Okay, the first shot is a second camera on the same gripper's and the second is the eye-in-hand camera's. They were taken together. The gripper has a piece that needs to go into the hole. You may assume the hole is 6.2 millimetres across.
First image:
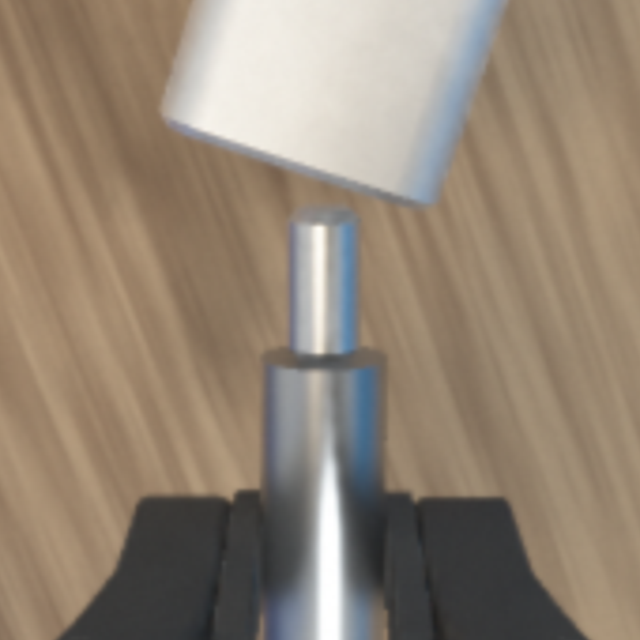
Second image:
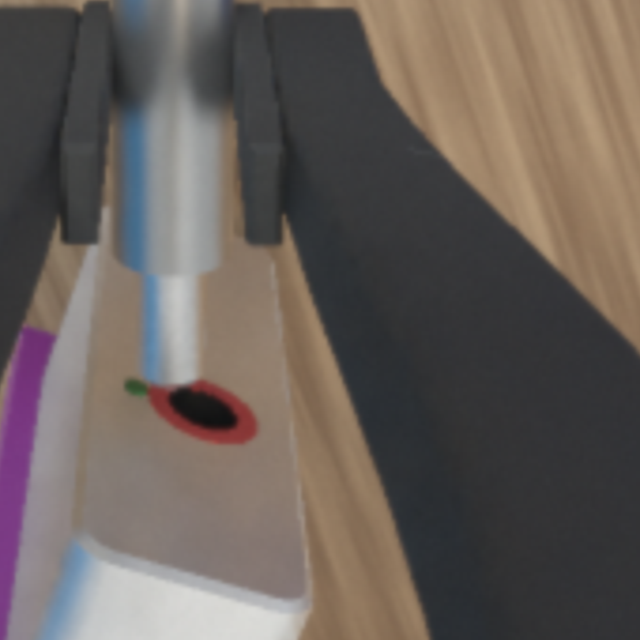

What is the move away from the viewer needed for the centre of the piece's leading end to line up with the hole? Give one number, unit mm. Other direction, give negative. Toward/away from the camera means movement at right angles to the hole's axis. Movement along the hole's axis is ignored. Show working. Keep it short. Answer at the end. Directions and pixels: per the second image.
The second image: leading end at [171, 377], hole at [203, 409]
The first image: leading end at [324, 208], hole at [288, 133]
Let g be the gap along the axis, d the offset away from the second image's camera, and s the offset to the right in the second image
s ≈ -3.3 mm
In the second image it looks 1.4 mm out along the axis: 0.88 g + 0.47 d + 0.01 s = 1.4
In the first image it looks 4.2 mm out along the axis: 1.0 g - 0.09 d + 0.02 s = 4.2
Solving: g = 3.9 mm, d = -4.2 mm
=> +4.2
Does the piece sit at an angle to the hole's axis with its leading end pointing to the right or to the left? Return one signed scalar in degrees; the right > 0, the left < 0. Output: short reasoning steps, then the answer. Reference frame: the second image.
Leading end at [171, 377]
30 mm back along its center line: [172, 18]
If it were straight, that would be at [295, 39]
The difference has a component of 122.1 px to the left
At about 13.22 px/mm, that's 122.1 / 13.22 = 9.2 mm
Its back end leans asin(9.2 / 30) = 18° that way, so its leading end points to the right
=> +18
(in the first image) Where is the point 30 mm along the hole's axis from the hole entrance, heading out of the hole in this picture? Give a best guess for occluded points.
[169, 504]
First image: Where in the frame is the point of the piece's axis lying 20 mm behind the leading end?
[323, 473]
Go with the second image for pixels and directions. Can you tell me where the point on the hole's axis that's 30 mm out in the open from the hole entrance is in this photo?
[325, 85]
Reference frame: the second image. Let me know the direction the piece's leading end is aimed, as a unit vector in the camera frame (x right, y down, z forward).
[0.00, 0.97, 0.26]
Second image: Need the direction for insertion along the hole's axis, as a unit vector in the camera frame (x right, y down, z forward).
[-0.31, 0.91, 0.26]
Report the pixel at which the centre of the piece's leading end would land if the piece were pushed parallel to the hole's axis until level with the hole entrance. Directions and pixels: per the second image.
[156, 418]
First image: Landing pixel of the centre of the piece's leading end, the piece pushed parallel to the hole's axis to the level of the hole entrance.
[341, 156]
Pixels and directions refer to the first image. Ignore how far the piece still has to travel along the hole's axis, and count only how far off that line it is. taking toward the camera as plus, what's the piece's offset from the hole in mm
+3.6 mm
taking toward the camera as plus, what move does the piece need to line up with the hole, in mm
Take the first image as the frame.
-3.6 mm
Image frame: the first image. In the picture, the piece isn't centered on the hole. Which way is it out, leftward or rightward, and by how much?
Rightward, 4.1 mm
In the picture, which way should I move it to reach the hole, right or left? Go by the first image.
left
